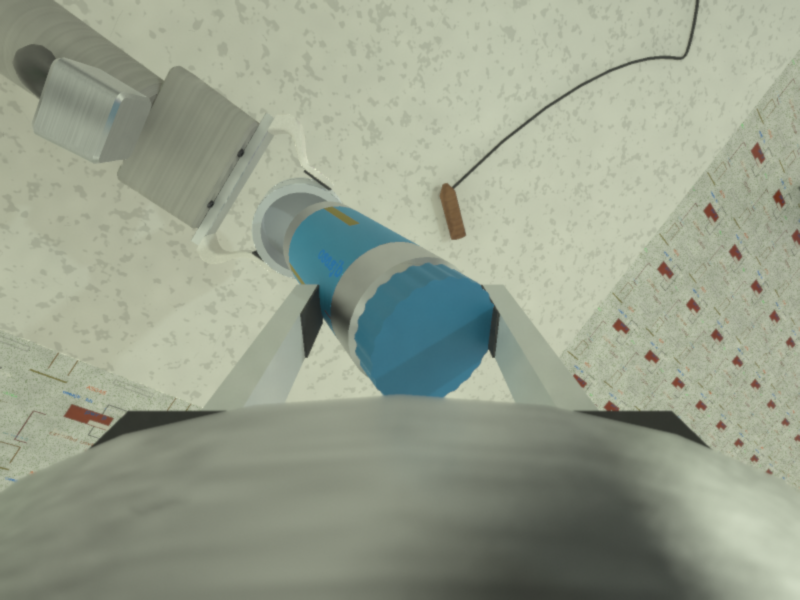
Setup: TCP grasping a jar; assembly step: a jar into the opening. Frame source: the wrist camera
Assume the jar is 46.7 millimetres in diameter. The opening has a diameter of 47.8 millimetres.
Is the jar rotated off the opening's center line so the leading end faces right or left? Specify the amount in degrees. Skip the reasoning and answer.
left, 14.4°

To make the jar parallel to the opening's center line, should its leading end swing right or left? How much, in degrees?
right, 14.4°

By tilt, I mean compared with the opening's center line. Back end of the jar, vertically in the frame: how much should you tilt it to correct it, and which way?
2.1°, up

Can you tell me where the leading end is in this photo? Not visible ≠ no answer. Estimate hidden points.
(327, 245)

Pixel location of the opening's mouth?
(303, 234)

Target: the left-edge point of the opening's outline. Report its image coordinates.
(261, 236)

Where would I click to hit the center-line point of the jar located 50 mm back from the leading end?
(364, 278)

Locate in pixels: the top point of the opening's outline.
(299, 192)

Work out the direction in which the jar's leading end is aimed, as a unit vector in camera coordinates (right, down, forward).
[-0.47, -0.40, 0.79]

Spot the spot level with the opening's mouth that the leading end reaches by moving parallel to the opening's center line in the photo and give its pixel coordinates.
(324, 233)
